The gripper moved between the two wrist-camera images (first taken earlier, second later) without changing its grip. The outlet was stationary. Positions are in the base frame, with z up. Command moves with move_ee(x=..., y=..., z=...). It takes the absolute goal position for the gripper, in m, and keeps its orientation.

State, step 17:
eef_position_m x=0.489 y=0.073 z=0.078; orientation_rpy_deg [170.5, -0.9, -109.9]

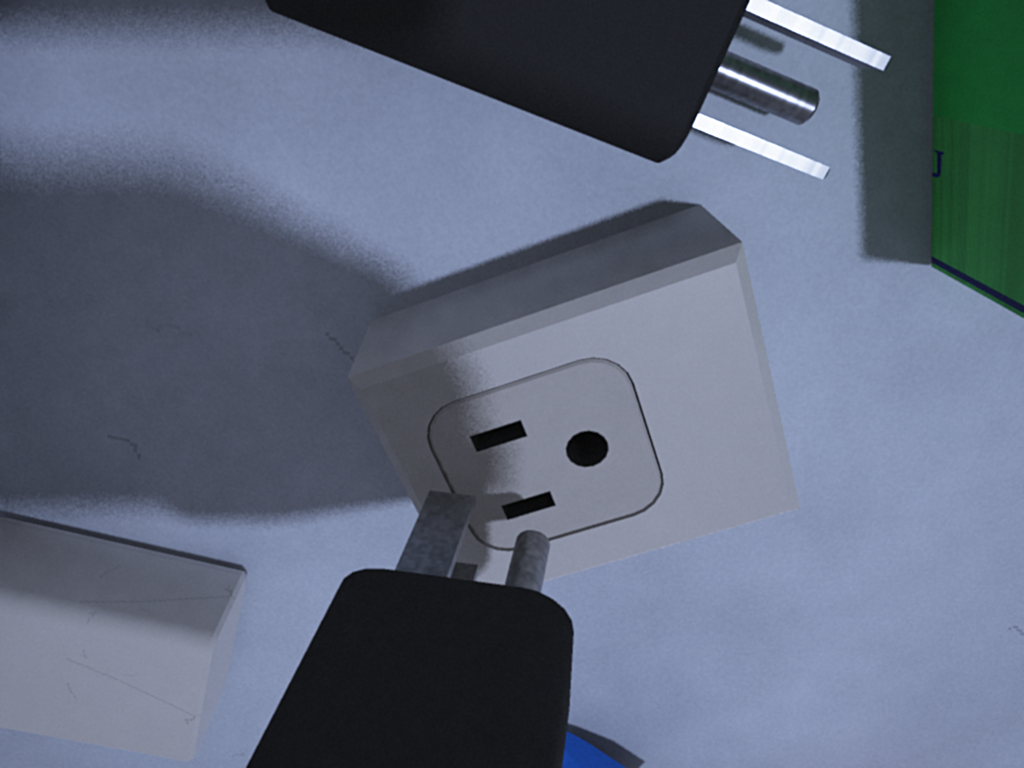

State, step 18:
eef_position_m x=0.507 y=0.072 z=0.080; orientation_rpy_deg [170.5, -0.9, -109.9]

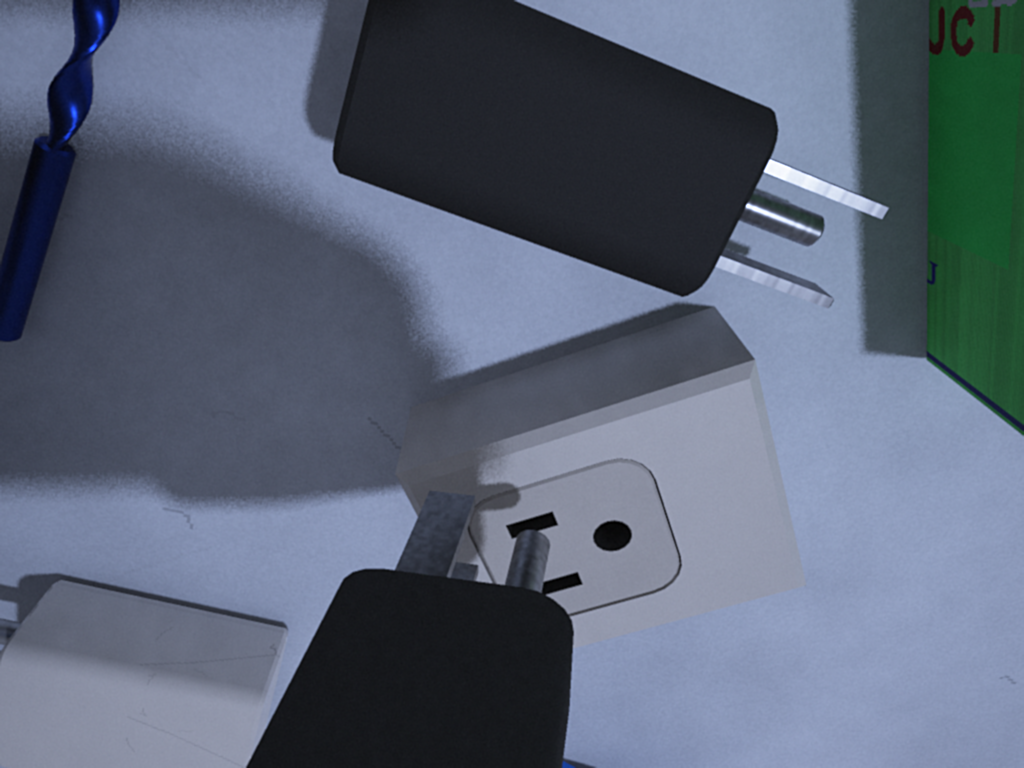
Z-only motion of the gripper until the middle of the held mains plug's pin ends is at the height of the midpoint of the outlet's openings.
move_ee(x=0.507, y=0.072, z=0.071)
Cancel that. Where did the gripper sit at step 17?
x=0.489 y=0.073 z=0.078
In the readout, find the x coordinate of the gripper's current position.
0.507
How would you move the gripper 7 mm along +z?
move_ee(x=0.507, y=0.072, z=0.087)
